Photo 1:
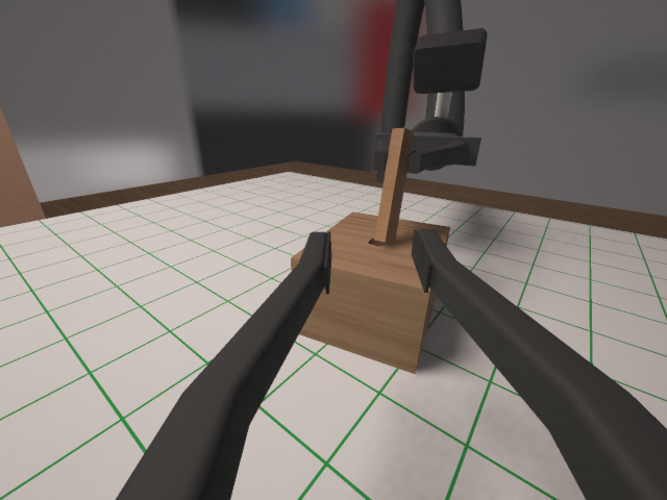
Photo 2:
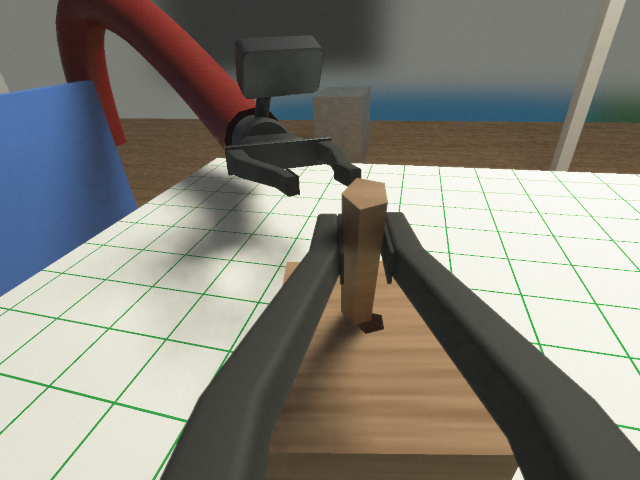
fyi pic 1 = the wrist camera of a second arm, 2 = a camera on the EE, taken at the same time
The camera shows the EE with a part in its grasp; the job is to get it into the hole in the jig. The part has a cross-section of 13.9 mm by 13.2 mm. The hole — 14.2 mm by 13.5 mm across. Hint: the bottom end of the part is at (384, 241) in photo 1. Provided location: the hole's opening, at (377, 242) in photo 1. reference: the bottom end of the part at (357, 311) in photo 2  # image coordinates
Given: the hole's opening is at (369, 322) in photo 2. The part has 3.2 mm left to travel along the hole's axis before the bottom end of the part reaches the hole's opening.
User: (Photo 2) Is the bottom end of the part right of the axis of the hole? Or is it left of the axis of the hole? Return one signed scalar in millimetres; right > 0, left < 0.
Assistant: -5.7

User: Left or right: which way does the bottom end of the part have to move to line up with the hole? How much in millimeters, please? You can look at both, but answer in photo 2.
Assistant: right, 5.7 mm

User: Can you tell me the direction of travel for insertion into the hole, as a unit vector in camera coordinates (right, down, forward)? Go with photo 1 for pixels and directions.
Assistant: [-0.01, 0.91, 0.42]

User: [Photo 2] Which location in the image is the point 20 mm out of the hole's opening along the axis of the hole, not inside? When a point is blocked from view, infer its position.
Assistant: (370, 287)

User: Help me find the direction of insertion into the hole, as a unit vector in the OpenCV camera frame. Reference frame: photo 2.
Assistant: [0.05, 0.86, 0.51]

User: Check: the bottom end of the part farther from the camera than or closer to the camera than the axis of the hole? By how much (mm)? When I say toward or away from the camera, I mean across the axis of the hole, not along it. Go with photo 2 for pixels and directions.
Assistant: farther, 2.9 mm

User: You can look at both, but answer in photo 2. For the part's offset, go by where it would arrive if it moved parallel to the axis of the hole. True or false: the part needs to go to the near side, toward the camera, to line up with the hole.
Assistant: True

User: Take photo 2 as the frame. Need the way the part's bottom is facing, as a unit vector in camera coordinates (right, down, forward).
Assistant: [0.05, 0.66, 0.75]

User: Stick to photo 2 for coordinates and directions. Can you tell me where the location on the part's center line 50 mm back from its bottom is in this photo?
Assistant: (362, 240)

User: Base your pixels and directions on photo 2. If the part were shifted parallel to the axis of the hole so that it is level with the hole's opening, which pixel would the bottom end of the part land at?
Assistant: (357, 316)

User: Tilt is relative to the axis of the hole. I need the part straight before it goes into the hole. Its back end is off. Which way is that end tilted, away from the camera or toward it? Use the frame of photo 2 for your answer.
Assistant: Toward the camera.

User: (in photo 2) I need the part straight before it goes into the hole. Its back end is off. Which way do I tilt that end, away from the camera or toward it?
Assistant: Away from the camera.

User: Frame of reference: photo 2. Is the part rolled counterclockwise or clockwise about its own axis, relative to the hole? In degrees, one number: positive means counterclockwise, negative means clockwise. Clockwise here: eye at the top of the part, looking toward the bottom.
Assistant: 0

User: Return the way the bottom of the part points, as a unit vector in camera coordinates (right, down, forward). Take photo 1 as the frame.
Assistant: [-0.14, 0.98, 0.14]

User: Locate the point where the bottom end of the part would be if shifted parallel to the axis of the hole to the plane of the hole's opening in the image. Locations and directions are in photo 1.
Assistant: (383, 245)

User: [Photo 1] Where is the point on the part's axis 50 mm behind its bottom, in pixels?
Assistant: (396, 165)

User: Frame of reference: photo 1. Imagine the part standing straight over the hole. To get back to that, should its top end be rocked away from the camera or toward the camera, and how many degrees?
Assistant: Toward the camera, 18 degrees.

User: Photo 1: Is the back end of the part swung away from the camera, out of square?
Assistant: Yes
